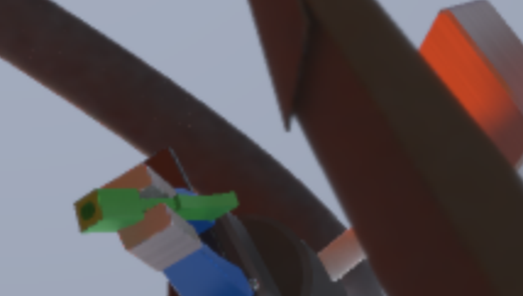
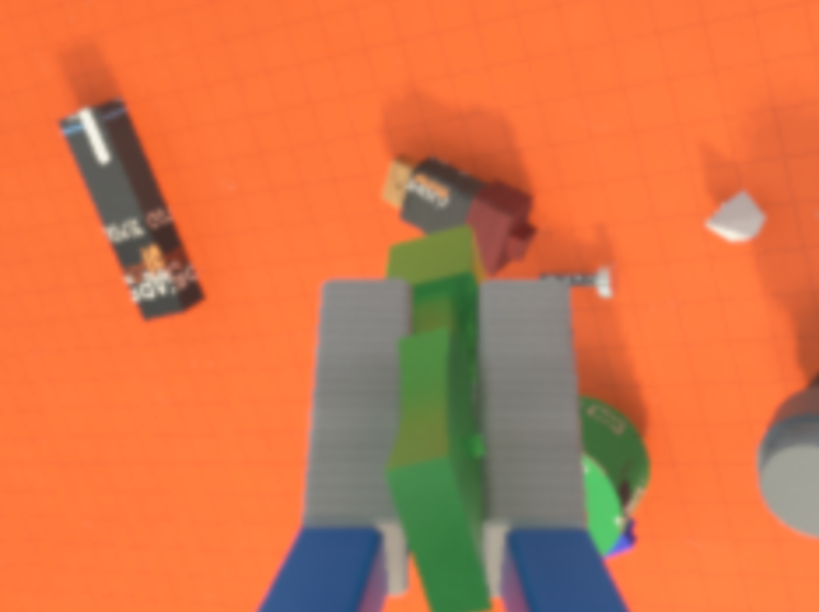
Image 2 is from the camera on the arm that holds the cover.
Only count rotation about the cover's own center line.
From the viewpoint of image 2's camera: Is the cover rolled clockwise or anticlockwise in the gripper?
anticlockwise
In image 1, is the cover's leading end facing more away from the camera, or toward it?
toward
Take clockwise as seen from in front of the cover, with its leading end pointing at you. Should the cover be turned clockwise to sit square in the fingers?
no
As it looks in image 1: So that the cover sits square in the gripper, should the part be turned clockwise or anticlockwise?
anticlockwise
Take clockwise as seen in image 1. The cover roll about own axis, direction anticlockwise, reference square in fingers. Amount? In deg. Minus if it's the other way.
-15
